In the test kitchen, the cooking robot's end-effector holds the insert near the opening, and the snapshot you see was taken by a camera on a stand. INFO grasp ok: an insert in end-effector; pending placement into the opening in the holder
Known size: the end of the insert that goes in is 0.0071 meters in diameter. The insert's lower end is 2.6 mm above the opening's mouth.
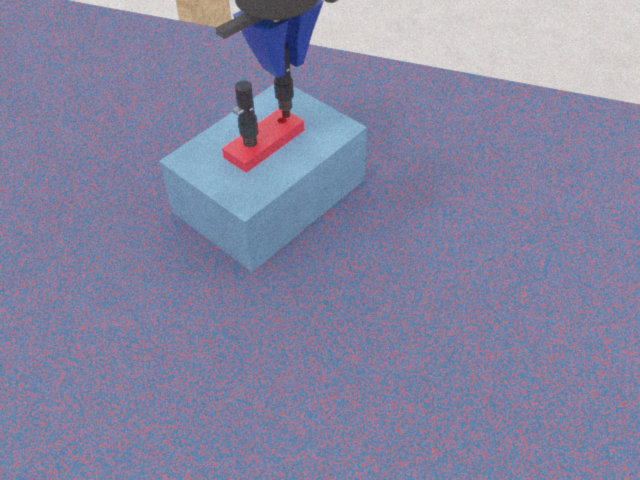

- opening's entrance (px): x=282, y=120
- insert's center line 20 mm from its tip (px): x=284, y=94
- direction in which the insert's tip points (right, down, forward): [0.04, 0.68, 0.73]
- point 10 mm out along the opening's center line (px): x=281, y=110
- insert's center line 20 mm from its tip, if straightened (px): x=284, y=95
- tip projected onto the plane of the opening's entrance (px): x=286, y=118

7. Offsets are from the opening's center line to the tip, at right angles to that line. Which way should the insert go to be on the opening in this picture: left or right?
left

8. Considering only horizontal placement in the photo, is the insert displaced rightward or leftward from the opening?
It's displaced rightward.

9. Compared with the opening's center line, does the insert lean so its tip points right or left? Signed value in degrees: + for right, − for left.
1

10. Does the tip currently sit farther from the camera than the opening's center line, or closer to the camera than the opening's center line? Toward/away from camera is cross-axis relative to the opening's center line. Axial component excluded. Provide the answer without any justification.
farther

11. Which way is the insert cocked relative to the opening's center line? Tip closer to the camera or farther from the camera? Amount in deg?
3 degrees closer
